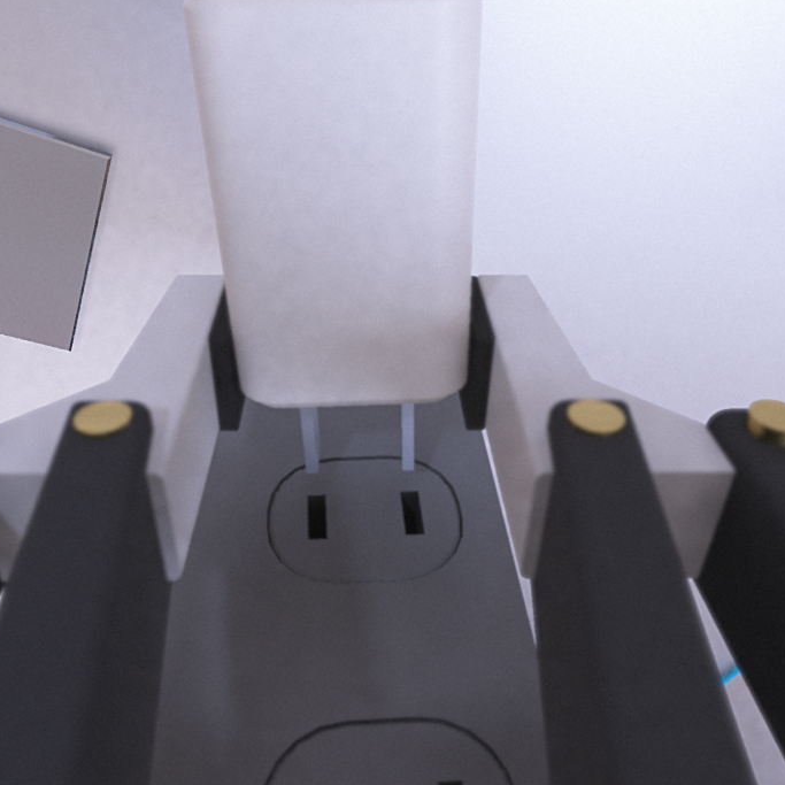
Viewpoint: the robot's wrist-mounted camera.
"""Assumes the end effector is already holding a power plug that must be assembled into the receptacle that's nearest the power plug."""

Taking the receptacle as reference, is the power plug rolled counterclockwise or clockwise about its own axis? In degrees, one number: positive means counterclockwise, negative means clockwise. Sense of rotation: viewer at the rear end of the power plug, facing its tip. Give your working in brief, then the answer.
Across its tip, its midline runs from (308, 460) to (412, 457)
Matched to the receptacle, that would run from (308, 462) to (412, 455)
So it's rolled about 3° clockwise
Answer: -3

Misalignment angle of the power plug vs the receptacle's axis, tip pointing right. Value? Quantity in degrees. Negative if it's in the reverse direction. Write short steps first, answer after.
Tip at (360, 458)
50 mm back along its center line: (339, 68)
If it were straight, that would be at (365, 93)
The difference has a component of 27.7 px left
At about 10.41 px/mm, that's 27.7 / 10.41 = 2.7 mm
Its rear end leans asin(2.7 / 50) = 3° that way, so its tip points right
Answer: +3

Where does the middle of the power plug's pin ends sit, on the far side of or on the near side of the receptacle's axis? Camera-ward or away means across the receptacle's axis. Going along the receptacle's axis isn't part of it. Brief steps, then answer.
Tip at (360, 458), receptacle at (364, 514)
Gap along the axis ≈ 3.9 mm
Pushed straight in, it lands at (360, 477)
Its miss has a component of 36.8 px to the far side
Scale that way ≈ 5.72 px/mm
Offset = 36.8 / 5.72 = 6.4 mm
Answer: Far side

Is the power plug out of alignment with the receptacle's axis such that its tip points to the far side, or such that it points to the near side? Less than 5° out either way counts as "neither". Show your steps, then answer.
Tip at (360, 458)
50 mm back along its center line: (339, 68)
If it were straight, that would be at (365, 93)
The difference has a component of 30.9 px to the far side
At about 3.98 px/mm, that's 30.9 / 3.98 = 7.8 mm
Its rear end leans asin(7.8 / 50) = 9° that way, so its tip points to the near side
Answer: Near side

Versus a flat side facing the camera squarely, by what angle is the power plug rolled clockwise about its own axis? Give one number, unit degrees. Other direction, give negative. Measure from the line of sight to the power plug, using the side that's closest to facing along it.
+2

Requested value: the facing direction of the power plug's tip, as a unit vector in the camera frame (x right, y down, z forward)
[0.04, 0.83, 0.55]
